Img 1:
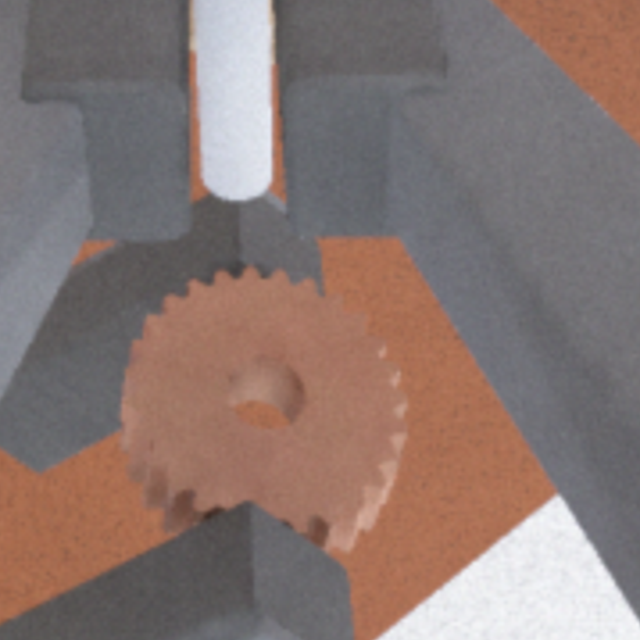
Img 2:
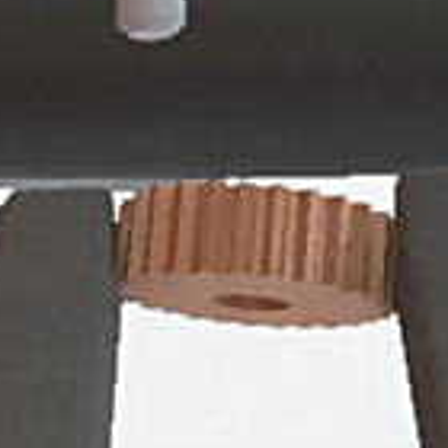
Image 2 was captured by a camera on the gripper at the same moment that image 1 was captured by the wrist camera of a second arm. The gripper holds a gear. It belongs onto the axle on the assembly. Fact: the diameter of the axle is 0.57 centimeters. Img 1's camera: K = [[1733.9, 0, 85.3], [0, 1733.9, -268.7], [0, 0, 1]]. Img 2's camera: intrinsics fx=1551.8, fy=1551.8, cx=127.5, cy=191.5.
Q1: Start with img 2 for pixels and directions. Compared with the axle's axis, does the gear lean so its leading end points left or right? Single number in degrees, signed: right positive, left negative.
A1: +7
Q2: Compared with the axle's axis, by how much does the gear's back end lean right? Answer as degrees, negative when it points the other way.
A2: -7
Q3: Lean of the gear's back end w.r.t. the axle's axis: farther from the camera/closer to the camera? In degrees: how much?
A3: Closer, 7 degrees
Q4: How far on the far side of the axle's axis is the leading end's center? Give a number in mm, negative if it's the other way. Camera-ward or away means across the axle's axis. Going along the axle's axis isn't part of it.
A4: +1.5
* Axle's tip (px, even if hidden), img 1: [237, 182]
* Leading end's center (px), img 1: [266, 392]
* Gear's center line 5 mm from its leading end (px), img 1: [259, 423]
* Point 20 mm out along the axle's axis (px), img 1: [243, 339]
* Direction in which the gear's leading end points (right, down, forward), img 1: [0.05, -0.76, -0.65]
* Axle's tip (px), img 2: [150, 34]
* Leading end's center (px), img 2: [258, 218]
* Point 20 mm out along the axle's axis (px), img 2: [158, 270]
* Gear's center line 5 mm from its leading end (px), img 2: [254, 276]
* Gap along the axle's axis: 15.8 mm
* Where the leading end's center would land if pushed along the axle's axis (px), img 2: [250, 34]
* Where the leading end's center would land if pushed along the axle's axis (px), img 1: [262, 264]
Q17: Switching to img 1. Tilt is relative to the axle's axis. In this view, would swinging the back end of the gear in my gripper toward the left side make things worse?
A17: Yes
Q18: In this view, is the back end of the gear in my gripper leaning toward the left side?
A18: Yes
